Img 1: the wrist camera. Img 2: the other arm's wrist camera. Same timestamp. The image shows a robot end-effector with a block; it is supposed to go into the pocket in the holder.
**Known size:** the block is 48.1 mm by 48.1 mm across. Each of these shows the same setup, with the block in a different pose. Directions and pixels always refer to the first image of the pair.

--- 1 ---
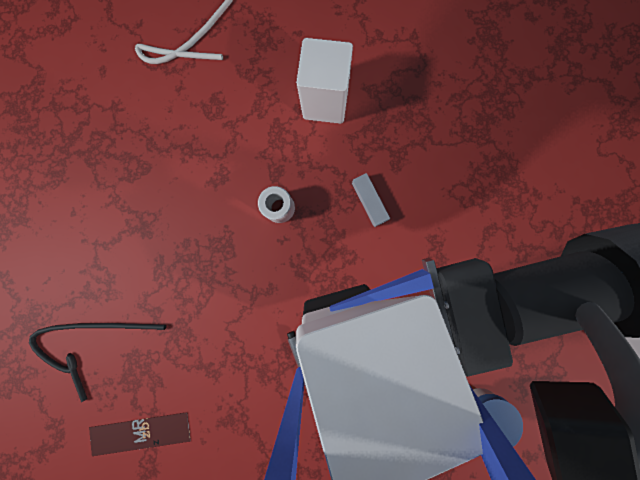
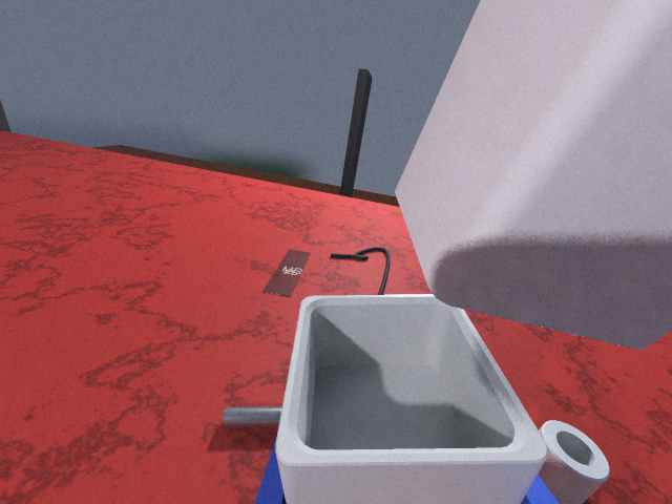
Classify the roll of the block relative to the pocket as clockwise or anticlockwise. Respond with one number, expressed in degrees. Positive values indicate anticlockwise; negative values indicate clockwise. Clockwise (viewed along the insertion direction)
0

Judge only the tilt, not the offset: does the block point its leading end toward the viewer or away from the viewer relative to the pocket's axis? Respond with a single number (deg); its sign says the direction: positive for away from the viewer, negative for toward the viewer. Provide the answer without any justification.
18

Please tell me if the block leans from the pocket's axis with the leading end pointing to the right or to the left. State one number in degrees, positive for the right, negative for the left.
-8

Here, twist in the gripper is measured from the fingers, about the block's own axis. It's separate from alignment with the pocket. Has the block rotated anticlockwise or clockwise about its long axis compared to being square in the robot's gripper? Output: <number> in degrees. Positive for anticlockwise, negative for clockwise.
17
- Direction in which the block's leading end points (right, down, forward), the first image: [-0.09, 0.25, 0.97]

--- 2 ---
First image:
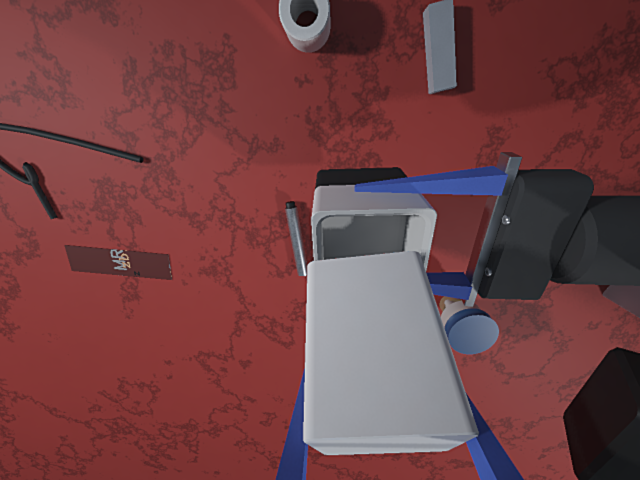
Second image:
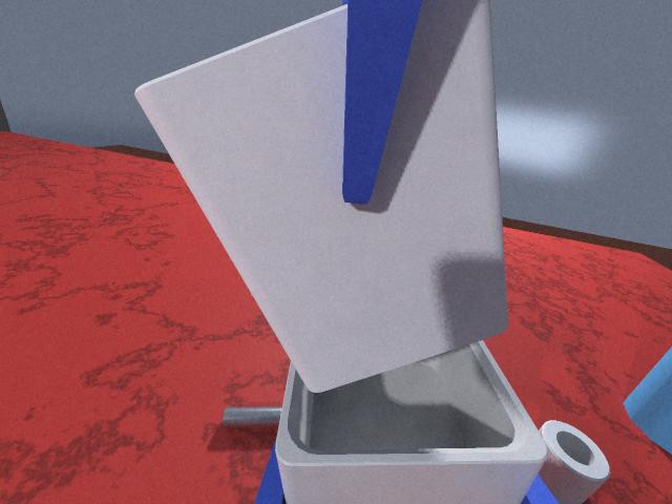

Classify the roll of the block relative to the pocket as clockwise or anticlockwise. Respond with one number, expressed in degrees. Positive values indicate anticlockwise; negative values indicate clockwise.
6

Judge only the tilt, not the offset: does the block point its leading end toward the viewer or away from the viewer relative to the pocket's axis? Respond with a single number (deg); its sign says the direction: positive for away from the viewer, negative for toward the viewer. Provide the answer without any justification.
-17

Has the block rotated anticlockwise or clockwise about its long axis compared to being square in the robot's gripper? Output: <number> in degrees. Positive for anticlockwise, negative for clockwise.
6
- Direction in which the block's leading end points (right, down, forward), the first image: [-0.02, -0.74, 0.67]

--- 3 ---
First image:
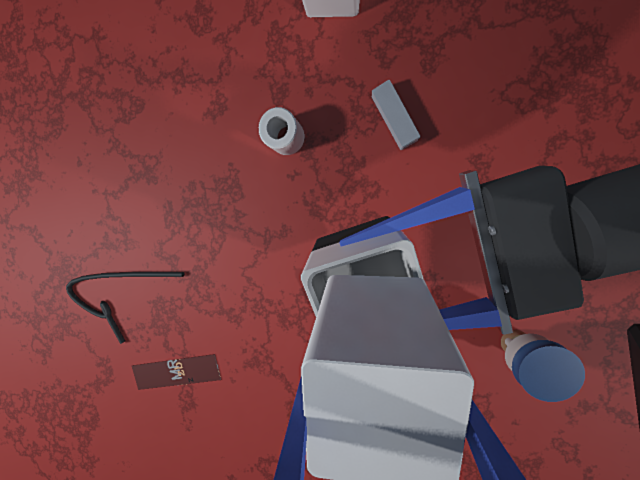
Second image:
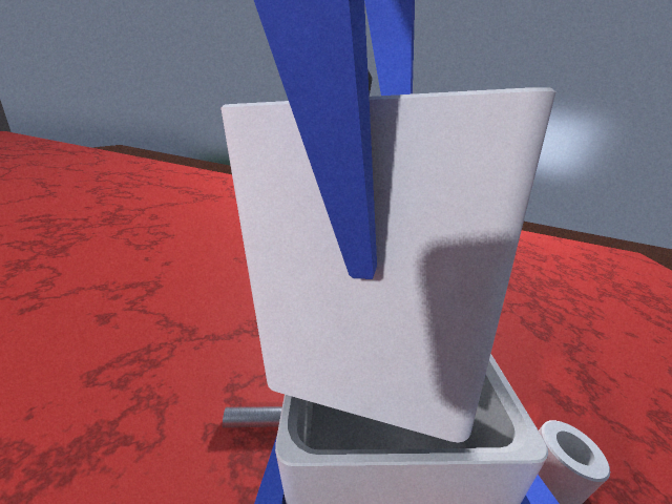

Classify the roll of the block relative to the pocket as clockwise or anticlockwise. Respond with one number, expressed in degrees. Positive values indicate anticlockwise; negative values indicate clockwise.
-19

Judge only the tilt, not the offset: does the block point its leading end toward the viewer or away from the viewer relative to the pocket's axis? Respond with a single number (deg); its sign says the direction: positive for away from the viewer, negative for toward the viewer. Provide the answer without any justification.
-1

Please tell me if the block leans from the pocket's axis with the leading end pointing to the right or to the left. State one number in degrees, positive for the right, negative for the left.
4

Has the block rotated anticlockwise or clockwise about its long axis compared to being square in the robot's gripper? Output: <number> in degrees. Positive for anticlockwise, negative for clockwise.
0
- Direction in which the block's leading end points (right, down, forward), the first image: [0.14, -0.28, 0.95]
